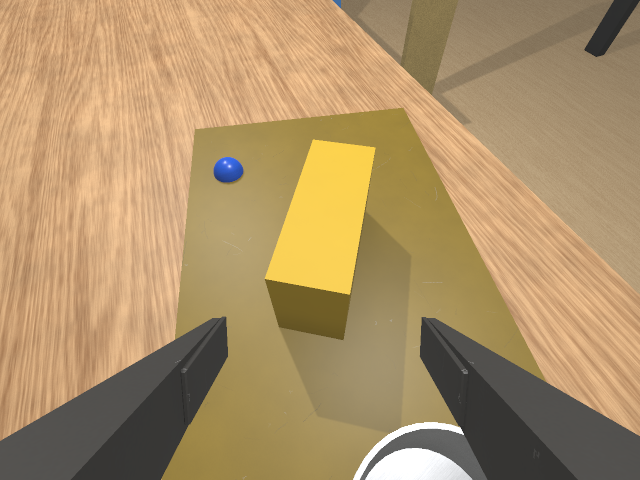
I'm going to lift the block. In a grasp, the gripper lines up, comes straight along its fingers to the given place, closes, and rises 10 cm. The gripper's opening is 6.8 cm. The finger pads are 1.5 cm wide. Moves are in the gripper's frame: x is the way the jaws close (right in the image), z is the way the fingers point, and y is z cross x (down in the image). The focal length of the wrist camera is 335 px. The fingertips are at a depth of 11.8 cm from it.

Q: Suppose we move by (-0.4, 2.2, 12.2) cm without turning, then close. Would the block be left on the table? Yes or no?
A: Yes

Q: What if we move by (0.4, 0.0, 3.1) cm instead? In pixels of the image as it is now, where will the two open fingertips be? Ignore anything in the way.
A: (255, 305) and (409, 305)

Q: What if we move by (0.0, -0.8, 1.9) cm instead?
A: (239, 295) and (407, 295)

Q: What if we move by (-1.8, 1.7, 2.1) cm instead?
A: (201, 351) and (362, 352)

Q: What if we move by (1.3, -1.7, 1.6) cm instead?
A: (270, 278) and (445, 278)
